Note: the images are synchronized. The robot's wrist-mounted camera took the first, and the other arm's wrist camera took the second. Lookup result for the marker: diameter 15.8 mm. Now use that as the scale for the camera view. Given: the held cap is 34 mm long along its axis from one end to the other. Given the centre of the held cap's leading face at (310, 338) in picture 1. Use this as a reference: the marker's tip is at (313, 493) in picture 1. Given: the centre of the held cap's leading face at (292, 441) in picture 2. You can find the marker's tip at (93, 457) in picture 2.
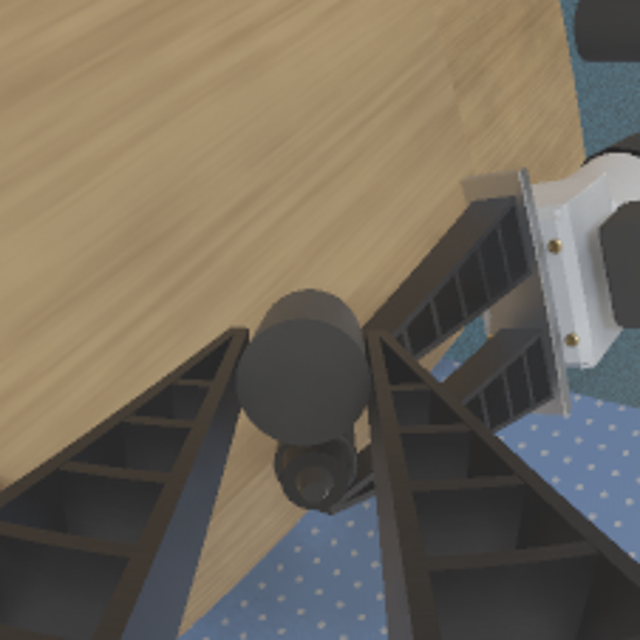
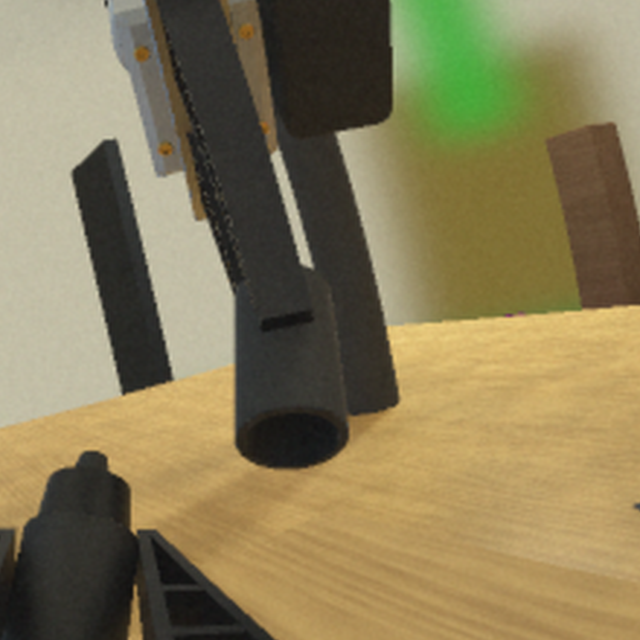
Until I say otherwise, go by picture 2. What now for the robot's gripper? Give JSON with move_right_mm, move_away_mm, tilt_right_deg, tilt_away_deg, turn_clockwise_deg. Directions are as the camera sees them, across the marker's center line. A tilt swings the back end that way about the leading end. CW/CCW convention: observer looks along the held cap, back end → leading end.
{"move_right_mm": -33.8, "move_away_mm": 4.9, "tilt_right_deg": 0, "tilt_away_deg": 0, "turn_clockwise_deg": 0}
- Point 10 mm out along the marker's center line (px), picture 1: (312, 513)
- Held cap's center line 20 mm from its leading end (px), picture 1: (306, 362)
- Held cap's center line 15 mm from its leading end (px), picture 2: (288, 371)
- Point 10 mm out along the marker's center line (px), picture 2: (100, 411)
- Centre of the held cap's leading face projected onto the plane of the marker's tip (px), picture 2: (292, 451)
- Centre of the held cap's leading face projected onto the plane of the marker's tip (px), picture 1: (310, 336)
